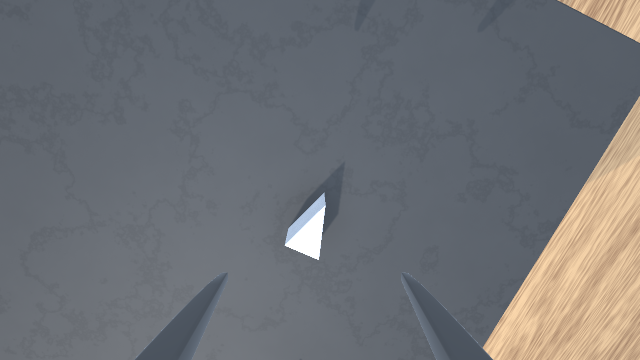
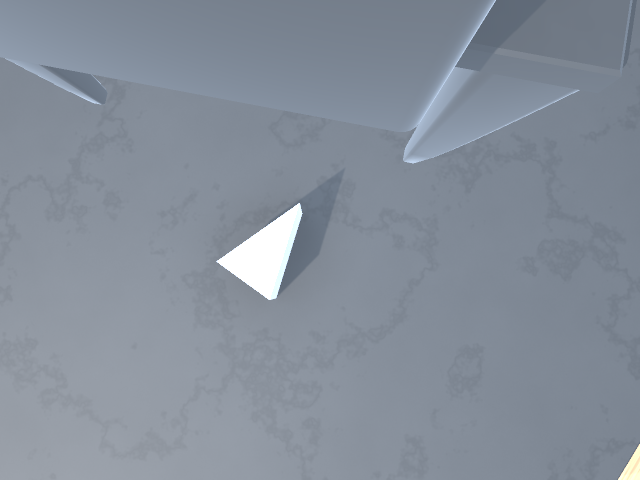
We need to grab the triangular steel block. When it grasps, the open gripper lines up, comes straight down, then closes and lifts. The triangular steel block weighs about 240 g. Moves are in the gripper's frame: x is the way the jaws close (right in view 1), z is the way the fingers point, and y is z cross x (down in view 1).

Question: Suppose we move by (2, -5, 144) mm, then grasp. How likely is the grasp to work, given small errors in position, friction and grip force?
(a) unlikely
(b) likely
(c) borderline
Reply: a

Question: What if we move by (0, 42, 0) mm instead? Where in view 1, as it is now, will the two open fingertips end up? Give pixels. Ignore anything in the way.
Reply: (232, 351) and (395, 351)

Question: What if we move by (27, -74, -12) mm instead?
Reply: (280, 119) and (489, 121)

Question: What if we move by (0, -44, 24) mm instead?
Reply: (234, 174) and (394, 175)

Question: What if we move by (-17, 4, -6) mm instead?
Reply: (187, 289) and (366, 289)

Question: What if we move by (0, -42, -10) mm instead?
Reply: (216, 196) and (413, 197)

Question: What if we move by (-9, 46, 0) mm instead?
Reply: (215, 358) and (378, 357)

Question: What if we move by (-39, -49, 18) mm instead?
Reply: (152, 168) and (319, 169)
